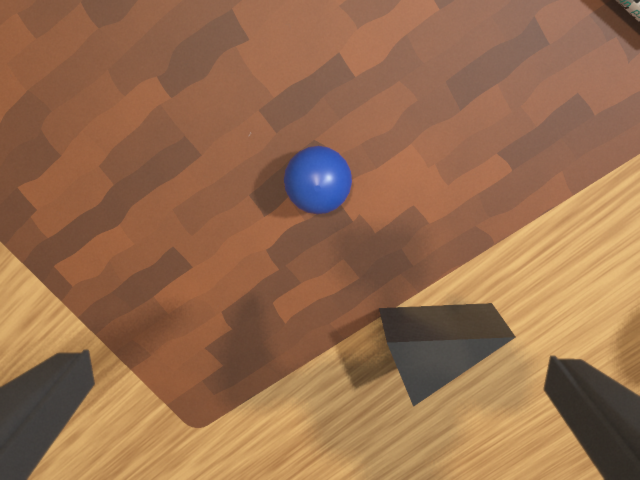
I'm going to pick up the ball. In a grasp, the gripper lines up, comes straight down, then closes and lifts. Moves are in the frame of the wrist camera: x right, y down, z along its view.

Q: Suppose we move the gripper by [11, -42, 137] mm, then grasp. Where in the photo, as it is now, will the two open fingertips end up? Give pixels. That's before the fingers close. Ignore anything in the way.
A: [242, 212] and [441, 214]

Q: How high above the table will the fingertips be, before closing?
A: 22 mm

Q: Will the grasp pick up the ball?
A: No
